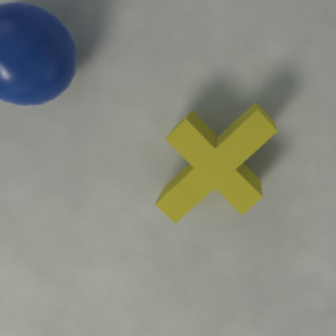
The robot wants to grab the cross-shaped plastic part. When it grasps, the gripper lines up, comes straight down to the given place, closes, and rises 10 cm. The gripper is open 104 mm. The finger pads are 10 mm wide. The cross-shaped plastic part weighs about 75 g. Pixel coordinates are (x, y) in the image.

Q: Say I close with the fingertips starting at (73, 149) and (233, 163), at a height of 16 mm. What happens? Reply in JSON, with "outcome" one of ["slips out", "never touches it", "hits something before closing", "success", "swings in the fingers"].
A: {"outcome": "hits something before closing"}
